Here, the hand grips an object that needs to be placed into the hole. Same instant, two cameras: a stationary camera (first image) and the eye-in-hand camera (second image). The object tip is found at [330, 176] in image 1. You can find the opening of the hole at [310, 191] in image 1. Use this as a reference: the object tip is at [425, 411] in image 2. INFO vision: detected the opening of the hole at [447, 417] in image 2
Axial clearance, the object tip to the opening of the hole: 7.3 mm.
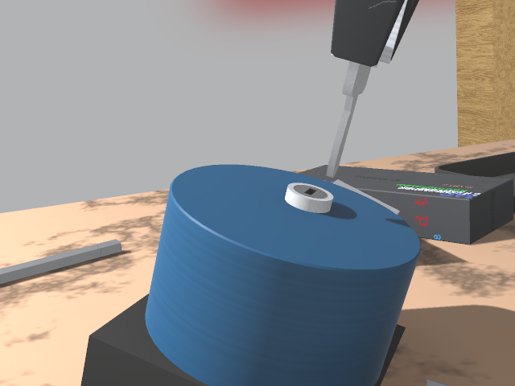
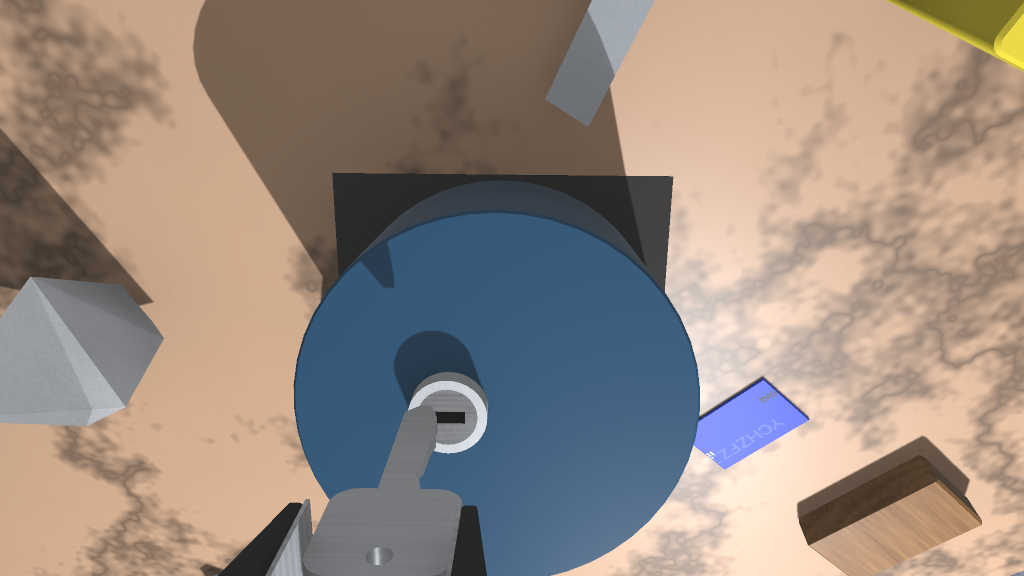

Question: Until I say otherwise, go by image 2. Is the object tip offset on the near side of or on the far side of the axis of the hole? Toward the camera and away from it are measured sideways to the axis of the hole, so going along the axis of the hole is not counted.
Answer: Near side
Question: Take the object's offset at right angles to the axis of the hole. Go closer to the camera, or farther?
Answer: Farther.
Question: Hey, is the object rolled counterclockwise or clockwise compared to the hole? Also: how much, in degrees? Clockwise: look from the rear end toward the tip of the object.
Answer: 0°
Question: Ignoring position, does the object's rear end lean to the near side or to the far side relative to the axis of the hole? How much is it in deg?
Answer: 0°
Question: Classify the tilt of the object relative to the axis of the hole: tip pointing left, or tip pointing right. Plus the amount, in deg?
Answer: 0°
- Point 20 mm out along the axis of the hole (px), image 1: [323, 143]
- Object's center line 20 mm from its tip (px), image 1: [343, 127]
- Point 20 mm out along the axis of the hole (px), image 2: [437, 462]
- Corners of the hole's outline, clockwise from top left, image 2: [429, 411], [464, 412], [465, 423], [430, 423]
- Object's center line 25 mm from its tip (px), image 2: [407, 472]
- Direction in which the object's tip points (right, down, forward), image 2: [0.02, -0.28, 0.96]
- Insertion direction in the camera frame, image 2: [0.02, -0.28, 0.96]
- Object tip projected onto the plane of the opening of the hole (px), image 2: [429, 397]
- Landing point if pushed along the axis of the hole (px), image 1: [325, 193]
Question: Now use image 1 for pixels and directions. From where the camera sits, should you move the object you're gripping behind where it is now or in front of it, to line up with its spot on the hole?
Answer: In front
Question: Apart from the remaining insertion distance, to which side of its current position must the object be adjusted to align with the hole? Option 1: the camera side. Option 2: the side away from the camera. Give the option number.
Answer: 1
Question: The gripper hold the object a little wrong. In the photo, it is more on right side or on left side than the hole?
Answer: Right side
